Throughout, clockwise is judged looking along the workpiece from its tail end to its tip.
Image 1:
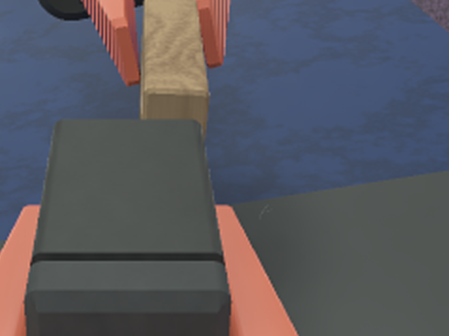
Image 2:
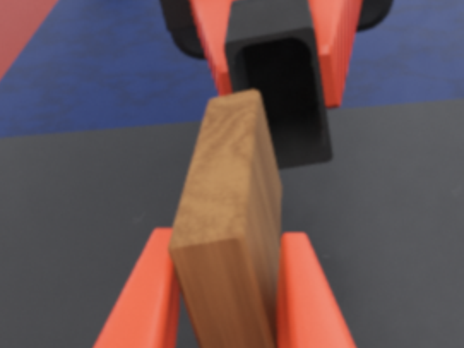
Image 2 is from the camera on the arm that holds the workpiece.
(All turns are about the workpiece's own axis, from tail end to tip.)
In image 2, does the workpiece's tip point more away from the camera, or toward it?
Away
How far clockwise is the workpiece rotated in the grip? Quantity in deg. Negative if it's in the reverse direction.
-15
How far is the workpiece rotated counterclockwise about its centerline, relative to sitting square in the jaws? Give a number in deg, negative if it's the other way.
15
